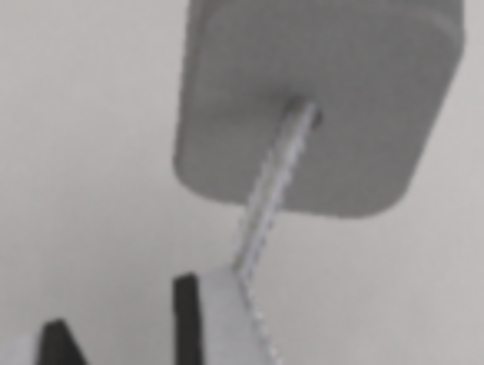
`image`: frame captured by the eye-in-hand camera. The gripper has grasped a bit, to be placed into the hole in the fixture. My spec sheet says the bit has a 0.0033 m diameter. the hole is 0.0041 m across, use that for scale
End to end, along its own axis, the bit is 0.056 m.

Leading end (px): [305, 102]
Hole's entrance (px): [302, 118]
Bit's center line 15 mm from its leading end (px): [254, 227]
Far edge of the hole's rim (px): [302, 130]
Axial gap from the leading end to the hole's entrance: 1 mm
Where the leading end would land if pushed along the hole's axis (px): [305, 97]
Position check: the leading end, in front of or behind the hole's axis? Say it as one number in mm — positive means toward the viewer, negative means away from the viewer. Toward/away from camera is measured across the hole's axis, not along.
3
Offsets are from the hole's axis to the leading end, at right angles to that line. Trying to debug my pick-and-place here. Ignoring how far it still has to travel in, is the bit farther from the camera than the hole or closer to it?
Closer
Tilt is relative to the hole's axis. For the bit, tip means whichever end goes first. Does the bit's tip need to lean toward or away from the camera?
It needs to lean away from the camera.
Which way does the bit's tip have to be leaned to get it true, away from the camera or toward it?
Away
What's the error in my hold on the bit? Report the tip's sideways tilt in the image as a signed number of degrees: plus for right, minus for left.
18°
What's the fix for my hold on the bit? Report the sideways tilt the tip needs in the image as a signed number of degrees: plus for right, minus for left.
-18°
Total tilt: 22 deg
